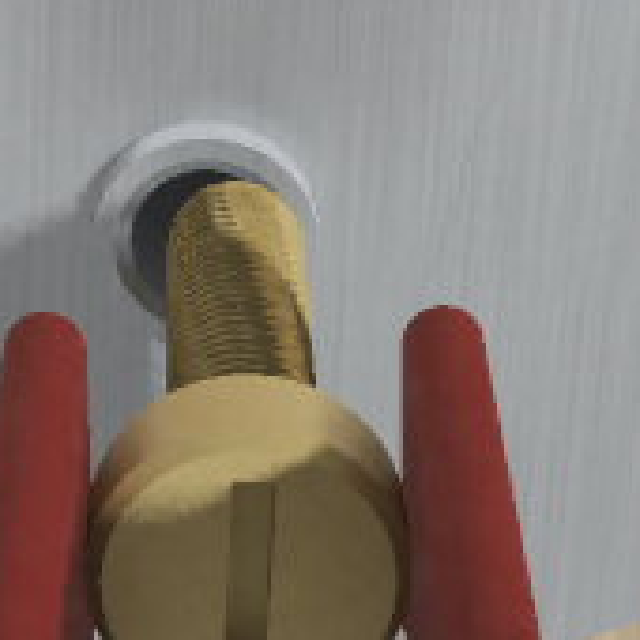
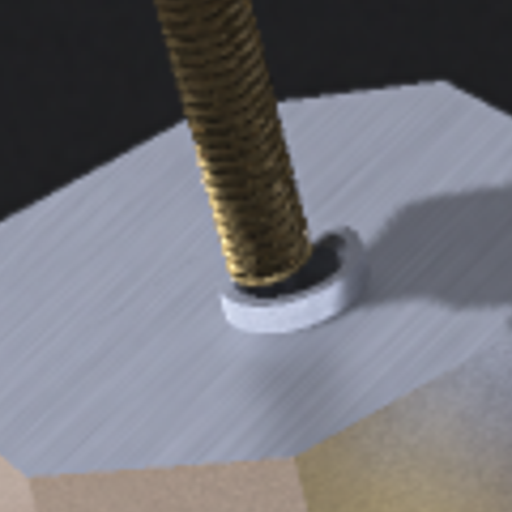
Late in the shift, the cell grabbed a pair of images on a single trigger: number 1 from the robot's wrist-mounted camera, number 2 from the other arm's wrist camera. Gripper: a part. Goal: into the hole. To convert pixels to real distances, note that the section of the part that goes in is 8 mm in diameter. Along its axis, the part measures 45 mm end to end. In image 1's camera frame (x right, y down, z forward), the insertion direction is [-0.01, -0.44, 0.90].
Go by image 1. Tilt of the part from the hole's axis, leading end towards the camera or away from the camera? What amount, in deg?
away, 1 degree
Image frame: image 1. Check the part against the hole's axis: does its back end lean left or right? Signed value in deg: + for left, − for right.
-1
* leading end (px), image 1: [234, 242]
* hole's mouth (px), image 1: [205, 246]
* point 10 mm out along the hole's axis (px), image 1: [204, 312]
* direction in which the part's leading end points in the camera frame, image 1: [-0.02, -0.43, 0.90]
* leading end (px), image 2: [271, 261]
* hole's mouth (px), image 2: [289, 263]
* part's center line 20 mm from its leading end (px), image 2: [217, 59]
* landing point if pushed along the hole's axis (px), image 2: [271, 263]
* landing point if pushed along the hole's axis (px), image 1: [234, 241]
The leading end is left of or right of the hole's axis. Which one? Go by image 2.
left
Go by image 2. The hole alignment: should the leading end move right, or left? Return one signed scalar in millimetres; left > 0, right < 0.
-2
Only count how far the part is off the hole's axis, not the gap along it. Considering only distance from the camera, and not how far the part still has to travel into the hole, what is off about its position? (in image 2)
It is too far from the camera
